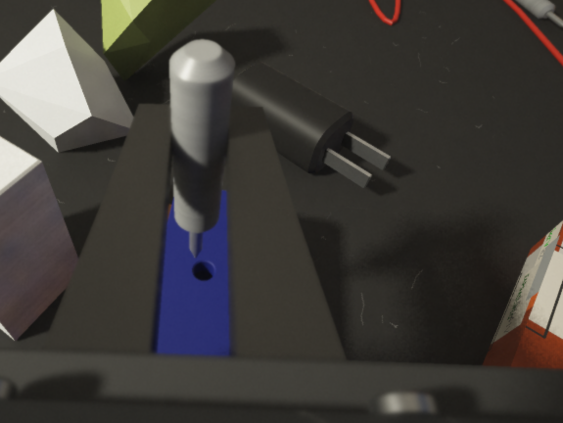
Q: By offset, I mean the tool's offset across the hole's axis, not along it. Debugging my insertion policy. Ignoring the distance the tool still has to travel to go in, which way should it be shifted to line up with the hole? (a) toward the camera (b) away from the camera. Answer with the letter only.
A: b
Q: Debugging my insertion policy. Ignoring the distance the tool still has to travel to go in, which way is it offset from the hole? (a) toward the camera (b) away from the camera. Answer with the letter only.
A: a
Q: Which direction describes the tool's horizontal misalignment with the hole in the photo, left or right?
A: Left
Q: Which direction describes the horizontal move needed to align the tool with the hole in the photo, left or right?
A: Right
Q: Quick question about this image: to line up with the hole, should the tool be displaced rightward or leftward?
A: It should be displaced rightward.
